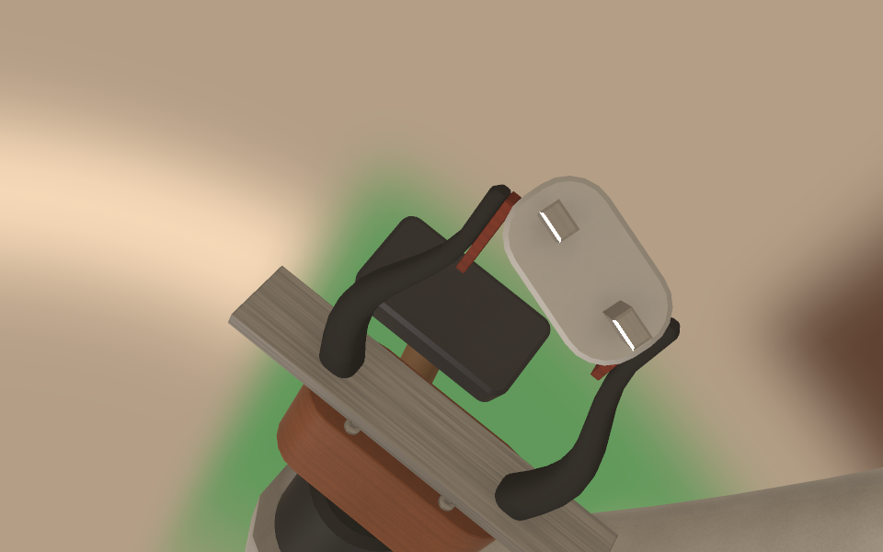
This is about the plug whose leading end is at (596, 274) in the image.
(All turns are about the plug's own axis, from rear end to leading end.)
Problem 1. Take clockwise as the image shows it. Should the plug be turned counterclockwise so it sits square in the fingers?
Yes
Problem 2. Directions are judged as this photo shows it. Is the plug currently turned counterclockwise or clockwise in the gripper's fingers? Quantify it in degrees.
18° clockwise
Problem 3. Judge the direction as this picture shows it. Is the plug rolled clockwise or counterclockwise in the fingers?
Clockwise
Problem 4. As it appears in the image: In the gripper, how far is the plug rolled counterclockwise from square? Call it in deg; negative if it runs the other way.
-18
